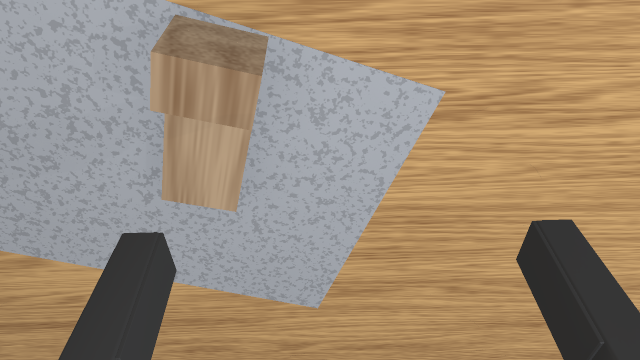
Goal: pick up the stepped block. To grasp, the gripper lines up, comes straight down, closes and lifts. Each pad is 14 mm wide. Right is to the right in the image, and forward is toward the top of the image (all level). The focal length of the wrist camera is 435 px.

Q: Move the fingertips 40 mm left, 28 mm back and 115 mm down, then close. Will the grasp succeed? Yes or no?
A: No

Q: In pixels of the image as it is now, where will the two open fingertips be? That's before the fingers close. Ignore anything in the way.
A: (158, 112) and (337, 107)

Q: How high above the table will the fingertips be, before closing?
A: 18 mm
